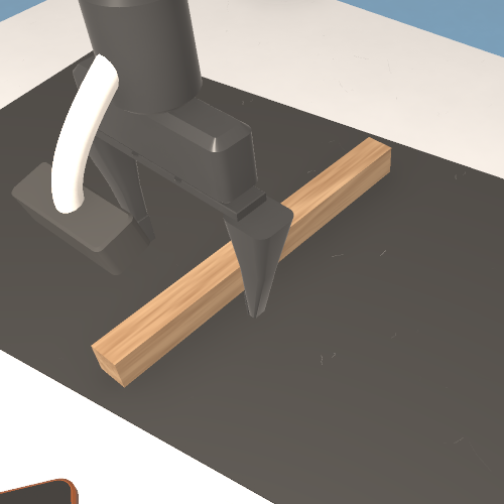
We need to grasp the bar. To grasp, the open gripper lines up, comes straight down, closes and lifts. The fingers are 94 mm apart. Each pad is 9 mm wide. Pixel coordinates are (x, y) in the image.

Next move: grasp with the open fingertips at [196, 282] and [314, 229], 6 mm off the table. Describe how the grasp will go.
A finger hits the bar on the way in.
